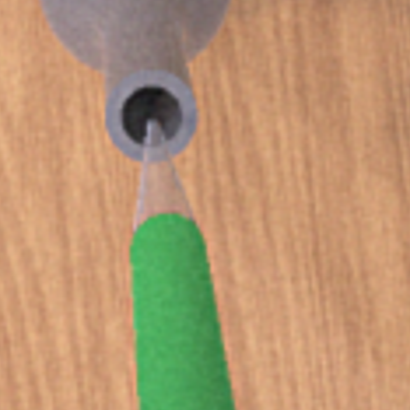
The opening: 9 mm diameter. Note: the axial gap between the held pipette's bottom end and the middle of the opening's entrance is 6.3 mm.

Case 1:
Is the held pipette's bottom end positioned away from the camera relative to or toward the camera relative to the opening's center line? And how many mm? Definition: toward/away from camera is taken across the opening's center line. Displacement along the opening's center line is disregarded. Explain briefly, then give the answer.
Tip at [153, 125], opening at [151, 116]
Gap along the axis ≈ 6.3 mm
Pushed straight in, it lands at [151, 106]
Its miss has a component of 9.9 px toward the camera
Scale that way ≈ 6.85 px/mm
Offset = 9.9 / 6.85 = 1.4 mm
Answer: 1.4 mm toward
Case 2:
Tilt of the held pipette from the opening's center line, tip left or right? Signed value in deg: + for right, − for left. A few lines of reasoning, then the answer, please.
Tip at [153, 125]
50 mm back along its center line: [182, 372]
If it were straight, that would be at [182, 372]
The difference has a component of 0.0 px left
At about 10.75 px/mm, that's 0.0 / 10.75 = 0.0 mm
Its tail end leans asin(0.0 / 50) = 0° that way
Answer: 0
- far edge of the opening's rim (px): [154, 146]
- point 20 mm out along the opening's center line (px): [159, 186]
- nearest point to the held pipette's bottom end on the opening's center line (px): [153, 136]
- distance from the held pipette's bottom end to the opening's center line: 1.5 mm
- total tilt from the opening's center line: 0°
